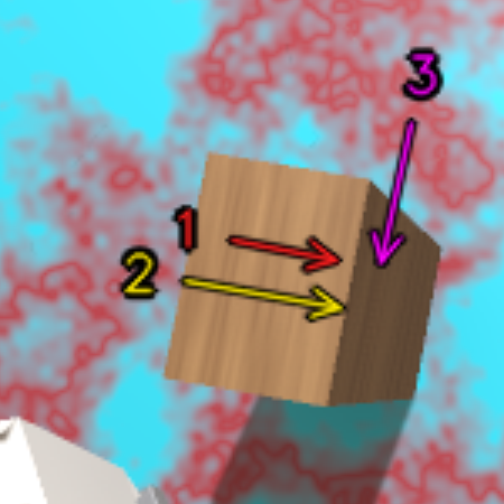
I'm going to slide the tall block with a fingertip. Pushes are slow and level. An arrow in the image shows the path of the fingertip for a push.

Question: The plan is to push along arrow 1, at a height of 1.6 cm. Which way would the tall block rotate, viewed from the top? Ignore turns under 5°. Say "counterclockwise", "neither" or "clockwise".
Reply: clockwise
